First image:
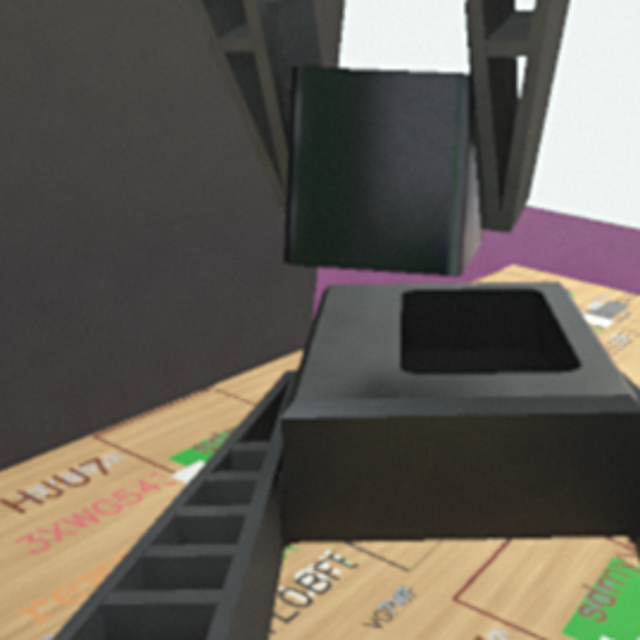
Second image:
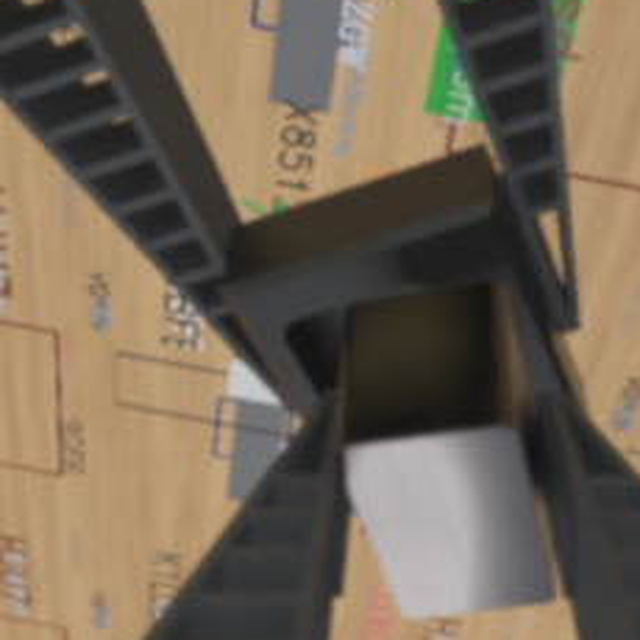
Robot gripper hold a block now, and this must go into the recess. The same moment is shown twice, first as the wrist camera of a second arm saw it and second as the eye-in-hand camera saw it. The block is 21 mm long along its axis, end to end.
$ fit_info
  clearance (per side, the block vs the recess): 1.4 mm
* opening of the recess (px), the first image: (480, 324)
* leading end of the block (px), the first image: (395, 250)
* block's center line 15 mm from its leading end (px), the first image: (401, 128)
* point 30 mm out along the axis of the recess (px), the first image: (479, 107)
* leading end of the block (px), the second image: (449, 384)
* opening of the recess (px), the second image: (398, 395)
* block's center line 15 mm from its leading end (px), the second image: (452, 485)
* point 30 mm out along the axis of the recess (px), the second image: (401, 572)
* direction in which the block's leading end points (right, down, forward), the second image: [0.00, -0.60, 0.80]
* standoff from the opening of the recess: 13.4 mm
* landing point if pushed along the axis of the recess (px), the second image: (444, 315)
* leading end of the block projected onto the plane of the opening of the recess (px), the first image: (397, 355)

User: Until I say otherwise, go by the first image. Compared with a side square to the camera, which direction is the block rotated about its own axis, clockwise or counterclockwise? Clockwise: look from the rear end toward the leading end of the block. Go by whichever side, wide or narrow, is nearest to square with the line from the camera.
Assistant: clockwise

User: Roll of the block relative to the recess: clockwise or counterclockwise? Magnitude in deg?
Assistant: 9° clockwise

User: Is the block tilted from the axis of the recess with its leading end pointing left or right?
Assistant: left

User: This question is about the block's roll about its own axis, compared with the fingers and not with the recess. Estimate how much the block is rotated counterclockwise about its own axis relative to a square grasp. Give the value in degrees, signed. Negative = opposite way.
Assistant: 13

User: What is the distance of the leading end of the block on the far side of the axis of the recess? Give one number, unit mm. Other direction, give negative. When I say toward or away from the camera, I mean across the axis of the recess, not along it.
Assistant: -12.0

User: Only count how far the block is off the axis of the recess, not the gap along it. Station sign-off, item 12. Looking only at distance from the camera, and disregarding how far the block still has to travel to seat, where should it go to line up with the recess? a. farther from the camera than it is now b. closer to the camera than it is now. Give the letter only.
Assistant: a

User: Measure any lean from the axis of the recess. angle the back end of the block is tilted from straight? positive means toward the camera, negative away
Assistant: -5°

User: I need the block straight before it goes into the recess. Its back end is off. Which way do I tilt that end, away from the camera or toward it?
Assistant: Toward the camera.

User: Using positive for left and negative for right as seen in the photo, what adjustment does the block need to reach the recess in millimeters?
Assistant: -10.9 mm
